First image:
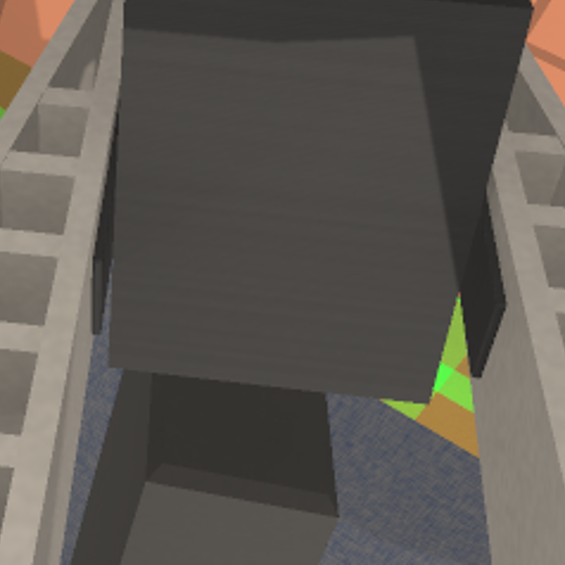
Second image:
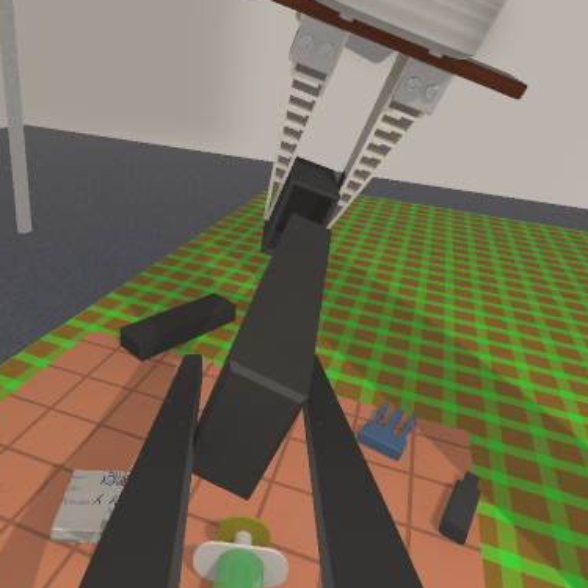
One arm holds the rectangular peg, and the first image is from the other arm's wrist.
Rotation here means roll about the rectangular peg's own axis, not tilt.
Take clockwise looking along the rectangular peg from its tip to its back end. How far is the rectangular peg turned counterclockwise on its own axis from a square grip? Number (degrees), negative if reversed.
23
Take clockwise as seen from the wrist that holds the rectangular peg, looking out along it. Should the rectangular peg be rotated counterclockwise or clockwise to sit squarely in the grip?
counterclockwise
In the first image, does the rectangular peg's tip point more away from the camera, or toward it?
toward
